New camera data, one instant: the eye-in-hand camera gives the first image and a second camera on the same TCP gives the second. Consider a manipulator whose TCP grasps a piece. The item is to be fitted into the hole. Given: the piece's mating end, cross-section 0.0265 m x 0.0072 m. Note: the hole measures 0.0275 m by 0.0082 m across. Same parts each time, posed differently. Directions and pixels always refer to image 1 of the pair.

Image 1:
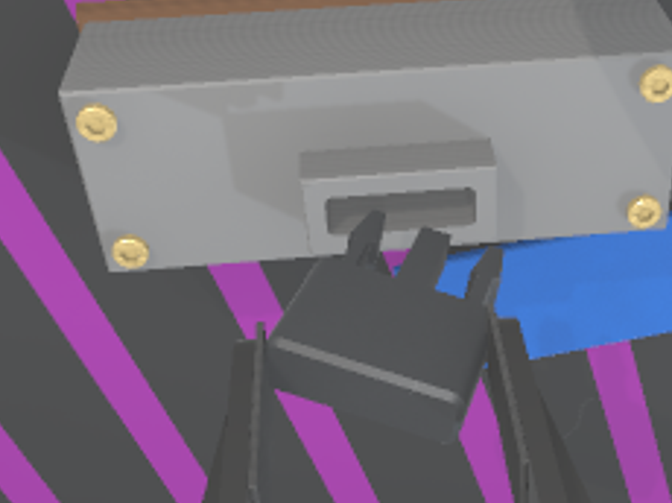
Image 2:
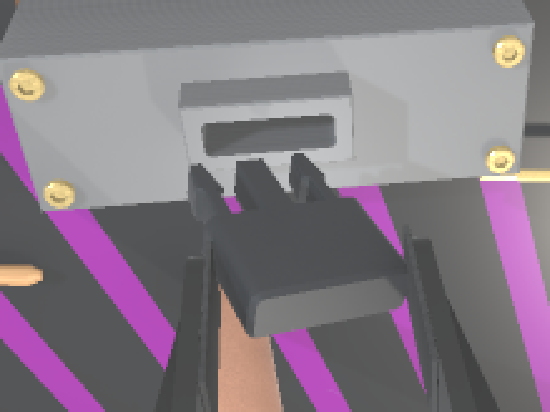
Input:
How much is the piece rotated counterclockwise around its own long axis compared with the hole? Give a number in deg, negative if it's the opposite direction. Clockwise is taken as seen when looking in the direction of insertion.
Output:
-12
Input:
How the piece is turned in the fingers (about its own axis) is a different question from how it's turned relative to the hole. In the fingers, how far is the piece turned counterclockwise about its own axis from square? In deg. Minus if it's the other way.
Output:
-12
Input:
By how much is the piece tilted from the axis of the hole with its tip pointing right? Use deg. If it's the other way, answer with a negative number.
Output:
20
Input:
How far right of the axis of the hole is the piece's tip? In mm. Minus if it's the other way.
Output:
5
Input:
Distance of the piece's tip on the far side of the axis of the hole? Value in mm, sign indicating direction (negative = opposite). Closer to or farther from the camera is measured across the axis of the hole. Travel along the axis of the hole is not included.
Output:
0
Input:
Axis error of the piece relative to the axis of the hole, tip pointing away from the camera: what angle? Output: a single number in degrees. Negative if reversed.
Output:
4
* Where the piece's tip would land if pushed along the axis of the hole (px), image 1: (427, 206)
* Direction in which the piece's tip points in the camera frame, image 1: [0.25, -0.59, 0.77]
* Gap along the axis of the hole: 12 mm

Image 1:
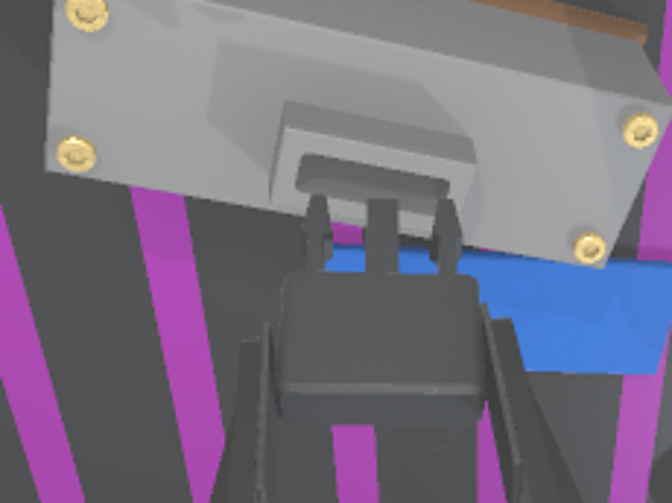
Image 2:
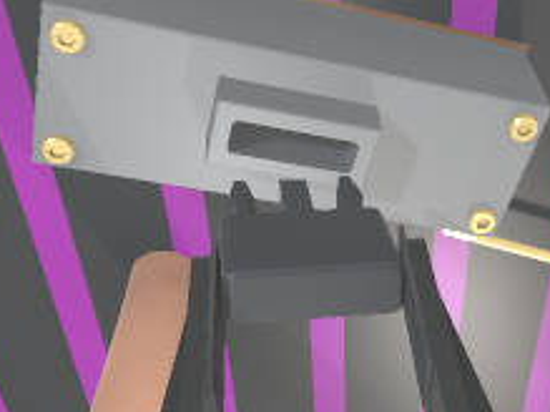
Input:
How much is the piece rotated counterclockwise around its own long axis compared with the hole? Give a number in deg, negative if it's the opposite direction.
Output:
13
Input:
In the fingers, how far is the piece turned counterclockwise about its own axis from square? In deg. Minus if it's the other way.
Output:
-4
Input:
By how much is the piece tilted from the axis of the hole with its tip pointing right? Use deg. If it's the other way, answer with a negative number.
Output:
4
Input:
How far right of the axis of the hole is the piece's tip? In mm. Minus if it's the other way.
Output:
1
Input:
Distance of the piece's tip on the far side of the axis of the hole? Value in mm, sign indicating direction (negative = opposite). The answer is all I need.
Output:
-3
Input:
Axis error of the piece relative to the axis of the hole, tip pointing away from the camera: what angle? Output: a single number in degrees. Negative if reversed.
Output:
-11
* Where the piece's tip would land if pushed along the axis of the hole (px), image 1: (377, 172)
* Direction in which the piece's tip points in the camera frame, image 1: [-0.04, -0.78, 0.63]
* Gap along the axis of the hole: 13 mm

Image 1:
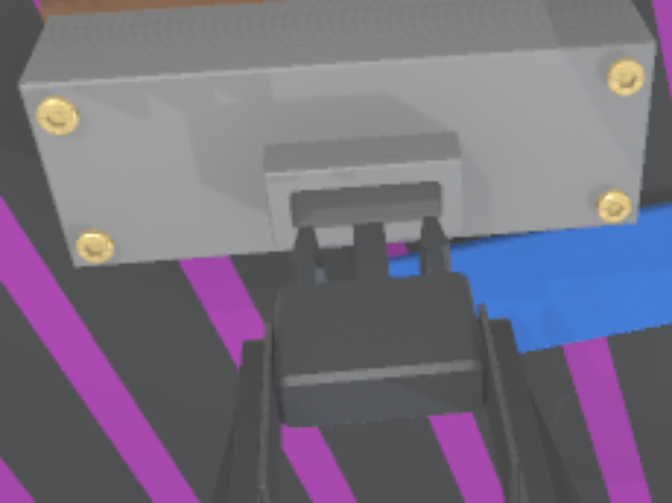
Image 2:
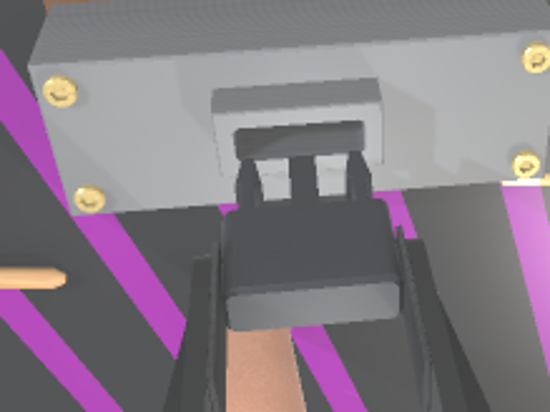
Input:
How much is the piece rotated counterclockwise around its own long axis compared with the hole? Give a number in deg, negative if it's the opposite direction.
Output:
0
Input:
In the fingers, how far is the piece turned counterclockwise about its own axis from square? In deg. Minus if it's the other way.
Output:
0
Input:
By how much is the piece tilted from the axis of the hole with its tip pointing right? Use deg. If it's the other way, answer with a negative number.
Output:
0
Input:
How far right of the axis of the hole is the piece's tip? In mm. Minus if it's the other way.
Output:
0
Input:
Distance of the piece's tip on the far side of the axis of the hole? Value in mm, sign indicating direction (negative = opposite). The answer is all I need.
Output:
0
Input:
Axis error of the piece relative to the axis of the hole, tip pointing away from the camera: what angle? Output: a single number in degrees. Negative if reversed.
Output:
0
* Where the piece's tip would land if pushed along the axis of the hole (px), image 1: (366, 205)
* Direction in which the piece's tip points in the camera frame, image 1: [-0.11, -0.64, 0.76]
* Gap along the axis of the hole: 11 mm

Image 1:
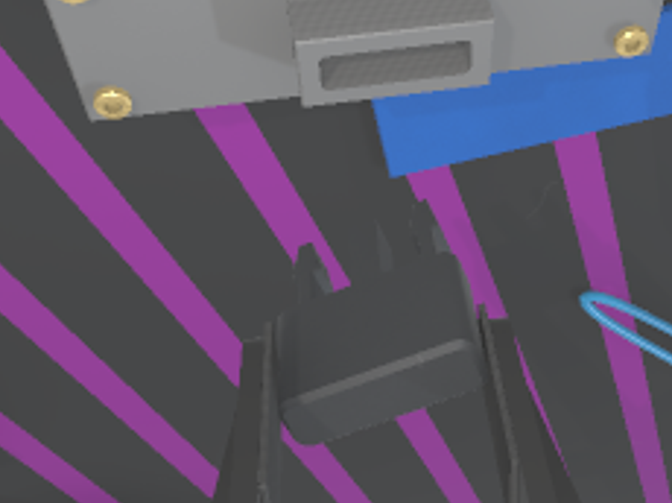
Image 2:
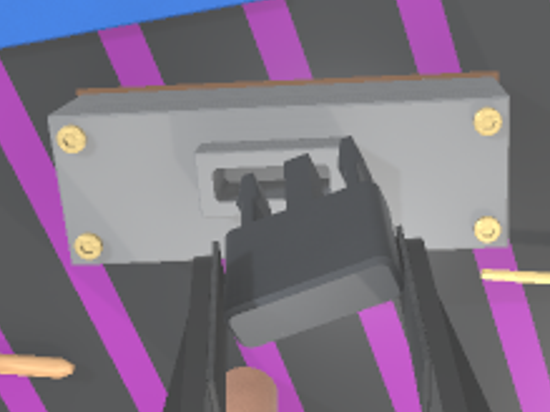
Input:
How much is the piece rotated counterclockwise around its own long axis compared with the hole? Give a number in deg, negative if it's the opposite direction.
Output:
19
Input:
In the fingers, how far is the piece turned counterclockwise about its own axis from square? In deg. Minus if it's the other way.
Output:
19
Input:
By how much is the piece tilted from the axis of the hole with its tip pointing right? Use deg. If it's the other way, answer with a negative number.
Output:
3
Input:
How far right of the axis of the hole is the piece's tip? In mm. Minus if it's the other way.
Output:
-11
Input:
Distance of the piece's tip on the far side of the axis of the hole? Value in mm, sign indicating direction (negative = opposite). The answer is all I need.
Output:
9
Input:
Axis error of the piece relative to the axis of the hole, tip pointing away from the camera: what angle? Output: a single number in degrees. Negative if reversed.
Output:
20
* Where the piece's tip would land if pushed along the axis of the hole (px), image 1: (345, 113)
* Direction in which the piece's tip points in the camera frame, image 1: [-0.11, -0.64, 0.76]
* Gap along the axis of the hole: 29 mm

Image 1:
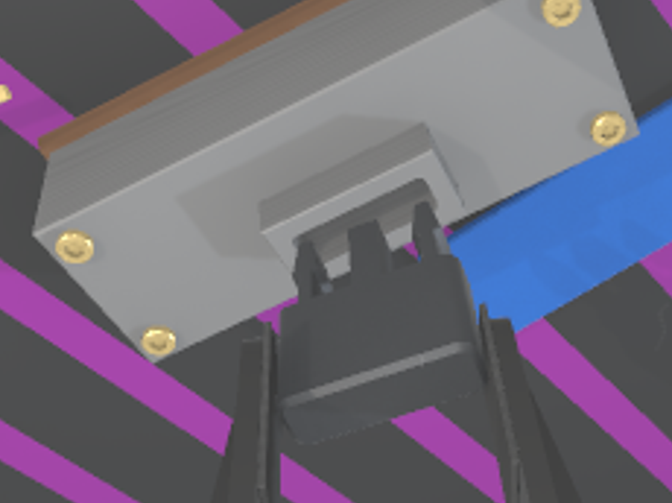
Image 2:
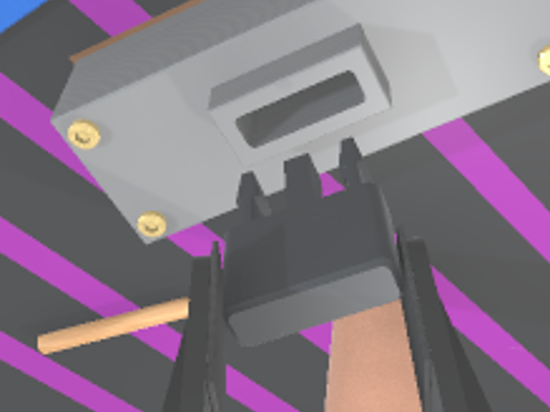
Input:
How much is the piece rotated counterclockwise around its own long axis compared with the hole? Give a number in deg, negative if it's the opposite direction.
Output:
-6
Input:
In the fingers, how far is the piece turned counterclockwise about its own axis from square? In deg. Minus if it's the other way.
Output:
17
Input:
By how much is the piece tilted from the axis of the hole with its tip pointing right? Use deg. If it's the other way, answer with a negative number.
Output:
3
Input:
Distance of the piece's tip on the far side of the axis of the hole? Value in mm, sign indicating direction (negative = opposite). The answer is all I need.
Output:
-6
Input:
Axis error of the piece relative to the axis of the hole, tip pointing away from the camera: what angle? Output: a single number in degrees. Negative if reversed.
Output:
2
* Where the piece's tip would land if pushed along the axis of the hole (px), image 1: (361, 196)
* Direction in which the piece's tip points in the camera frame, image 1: [-0.11, -0.64, 0.76]
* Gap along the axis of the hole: 13 mm

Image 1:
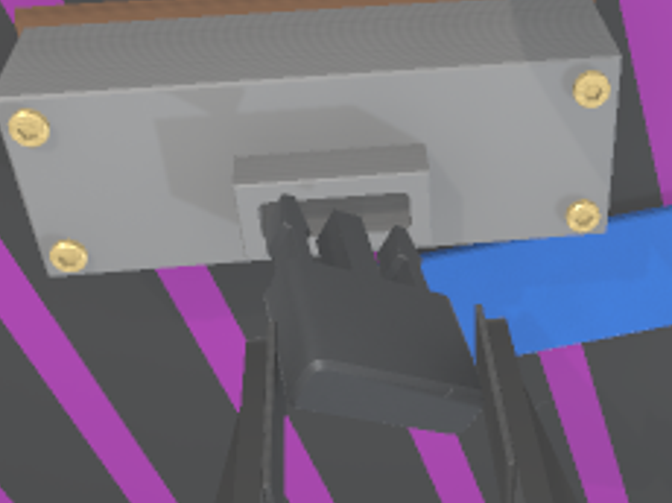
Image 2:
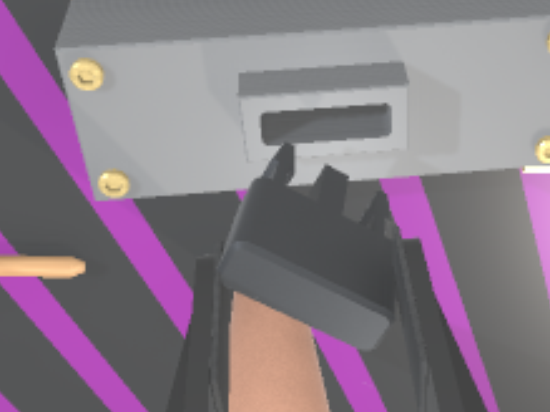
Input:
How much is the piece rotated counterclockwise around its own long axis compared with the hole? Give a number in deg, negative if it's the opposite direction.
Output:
-31
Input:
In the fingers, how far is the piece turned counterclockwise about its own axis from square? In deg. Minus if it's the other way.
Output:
-31
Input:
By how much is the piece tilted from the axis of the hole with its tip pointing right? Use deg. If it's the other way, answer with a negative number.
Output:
-10
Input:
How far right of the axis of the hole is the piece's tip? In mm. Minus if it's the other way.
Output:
0
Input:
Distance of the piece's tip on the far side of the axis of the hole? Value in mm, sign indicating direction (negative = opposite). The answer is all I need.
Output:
-6
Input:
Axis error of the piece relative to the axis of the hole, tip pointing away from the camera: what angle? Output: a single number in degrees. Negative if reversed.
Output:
-6
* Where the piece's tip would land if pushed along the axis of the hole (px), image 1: (336, 188)
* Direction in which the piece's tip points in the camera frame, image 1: [-0.27, -0.70, 0.67]
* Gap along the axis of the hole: 12 mm
